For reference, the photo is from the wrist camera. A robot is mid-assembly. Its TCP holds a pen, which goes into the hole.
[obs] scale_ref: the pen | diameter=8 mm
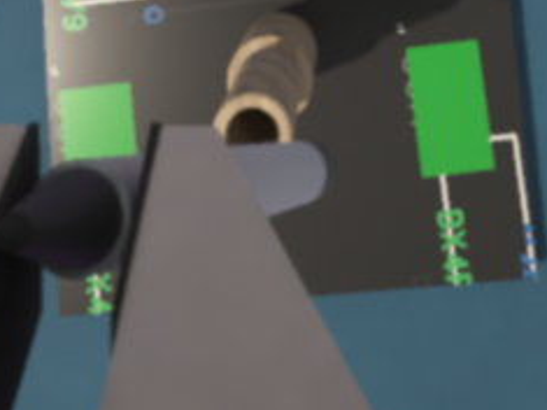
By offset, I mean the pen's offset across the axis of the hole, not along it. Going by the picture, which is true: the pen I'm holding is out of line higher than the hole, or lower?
lower

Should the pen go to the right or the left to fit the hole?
It should go to the left.

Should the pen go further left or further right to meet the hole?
left

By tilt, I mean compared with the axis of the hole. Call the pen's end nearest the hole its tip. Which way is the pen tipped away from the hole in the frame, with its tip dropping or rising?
dropping

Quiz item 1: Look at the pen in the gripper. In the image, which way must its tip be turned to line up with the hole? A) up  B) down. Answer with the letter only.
A

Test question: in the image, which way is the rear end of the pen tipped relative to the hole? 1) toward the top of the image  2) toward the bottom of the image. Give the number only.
1

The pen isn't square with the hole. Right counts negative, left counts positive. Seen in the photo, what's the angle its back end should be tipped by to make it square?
-9°
